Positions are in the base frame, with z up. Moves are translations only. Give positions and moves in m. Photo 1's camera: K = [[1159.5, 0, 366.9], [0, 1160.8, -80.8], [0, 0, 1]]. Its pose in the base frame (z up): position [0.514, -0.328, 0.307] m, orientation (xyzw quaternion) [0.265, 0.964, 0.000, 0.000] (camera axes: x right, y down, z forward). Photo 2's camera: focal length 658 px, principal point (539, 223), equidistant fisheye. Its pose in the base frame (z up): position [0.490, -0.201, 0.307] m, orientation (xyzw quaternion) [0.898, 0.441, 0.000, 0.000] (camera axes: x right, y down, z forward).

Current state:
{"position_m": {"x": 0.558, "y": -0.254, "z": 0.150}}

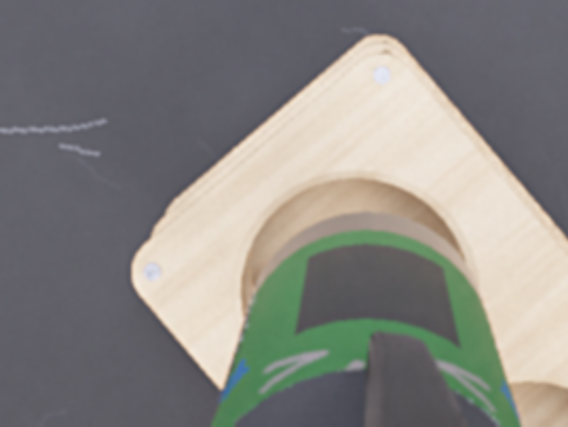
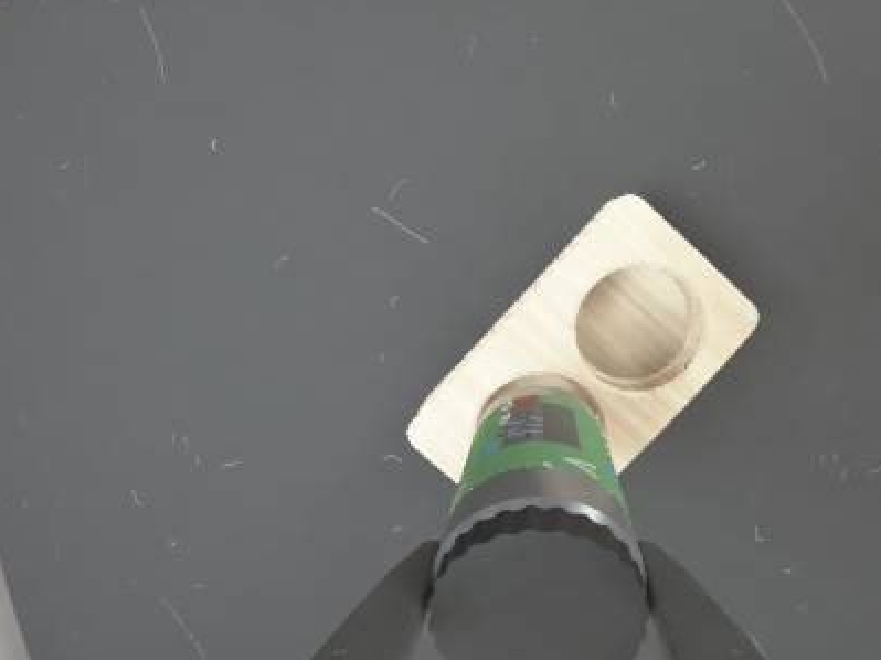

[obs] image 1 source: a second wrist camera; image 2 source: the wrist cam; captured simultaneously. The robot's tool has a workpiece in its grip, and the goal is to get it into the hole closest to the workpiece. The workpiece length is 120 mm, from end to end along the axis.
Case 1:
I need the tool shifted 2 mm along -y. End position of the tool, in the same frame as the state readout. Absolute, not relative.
{"x": 0.558, "y": -0.256, "z": 0.150}
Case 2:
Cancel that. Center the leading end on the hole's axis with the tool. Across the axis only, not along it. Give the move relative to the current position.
{"x": 0.002, "y": -0.002, "z": 0.000}
